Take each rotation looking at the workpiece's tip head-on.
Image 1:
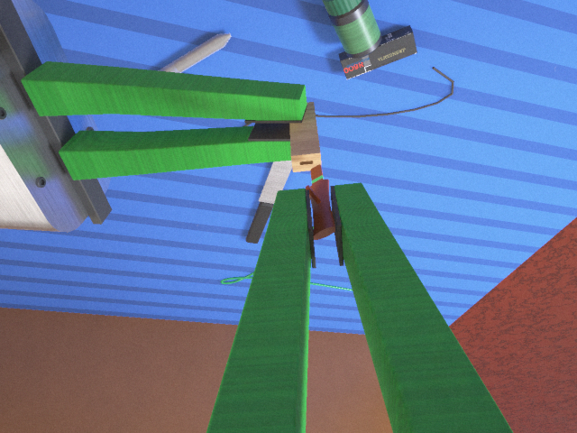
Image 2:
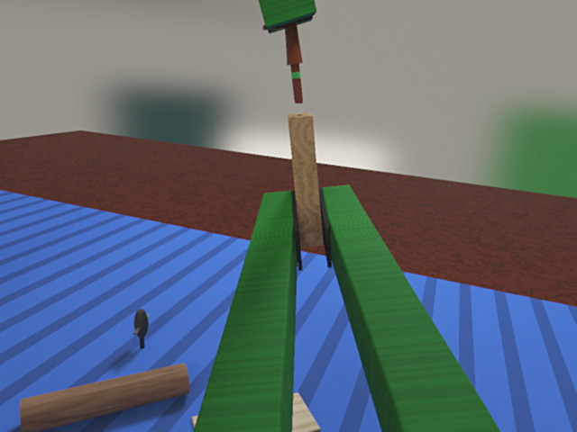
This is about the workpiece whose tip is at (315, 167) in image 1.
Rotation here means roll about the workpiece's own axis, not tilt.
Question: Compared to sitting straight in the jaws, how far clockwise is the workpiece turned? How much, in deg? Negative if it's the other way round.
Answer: +27
